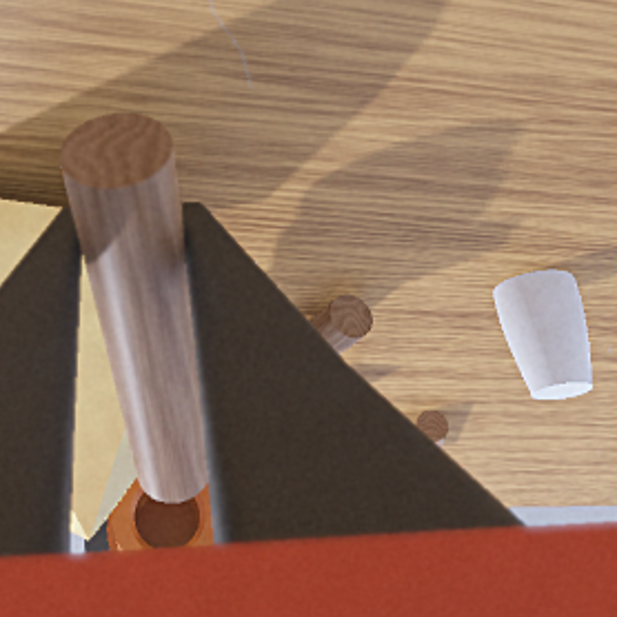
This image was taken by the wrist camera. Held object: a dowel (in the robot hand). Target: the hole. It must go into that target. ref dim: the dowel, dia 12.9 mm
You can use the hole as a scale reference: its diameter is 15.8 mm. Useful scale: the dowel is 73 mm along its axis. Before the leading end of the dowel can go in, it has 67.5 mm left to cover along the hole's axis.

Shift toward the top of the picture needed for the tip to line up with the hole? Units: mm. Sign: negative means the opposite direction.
3.1
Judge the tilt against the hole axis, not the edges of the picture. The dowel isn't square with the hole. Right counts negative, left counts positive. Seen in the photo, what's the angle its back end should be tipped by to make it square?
-6°
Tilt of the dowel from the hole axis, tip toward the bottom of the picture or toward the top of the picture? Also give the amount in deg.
16° down
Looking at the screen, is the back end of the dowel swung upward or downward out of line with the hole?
upward
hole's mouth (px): (167, 515)
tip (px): (174, 467)
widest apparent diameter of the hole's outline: 69 px
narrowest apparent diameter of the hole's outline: 65 px
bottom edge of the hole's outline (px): (167, 550)
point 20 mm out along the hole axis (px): (168, 499)
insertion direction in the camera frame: [-0.02, 0.49, 0.87]
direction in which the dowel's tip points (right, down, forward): [0.08, 0.71, 0.70]
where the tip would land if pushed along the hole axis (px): (169, 528)
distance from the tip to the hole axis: 3.1 mm
